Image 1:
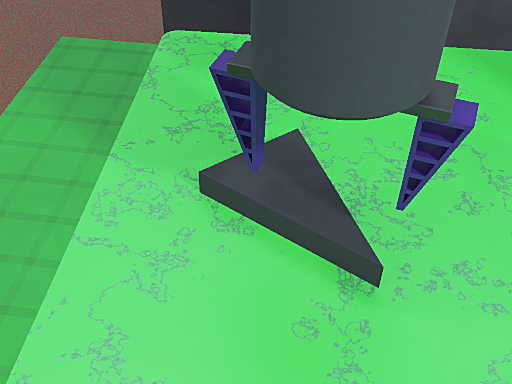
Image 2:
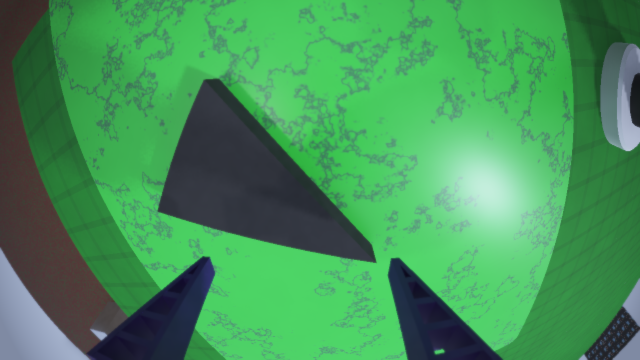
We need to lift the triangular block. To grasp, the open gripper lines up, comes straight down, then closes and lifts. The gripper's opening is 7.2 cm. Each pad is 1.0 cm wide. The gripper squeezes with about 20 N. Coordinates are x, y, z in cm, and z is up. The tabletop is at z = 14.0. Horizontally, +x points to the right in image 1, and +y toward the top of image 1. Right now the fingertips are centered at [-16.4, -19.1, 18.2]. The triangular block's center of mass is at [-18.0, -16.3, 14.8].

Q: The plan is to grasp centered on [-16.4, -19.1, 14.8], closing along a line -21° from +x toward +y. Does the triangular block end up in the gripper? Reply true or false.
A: false
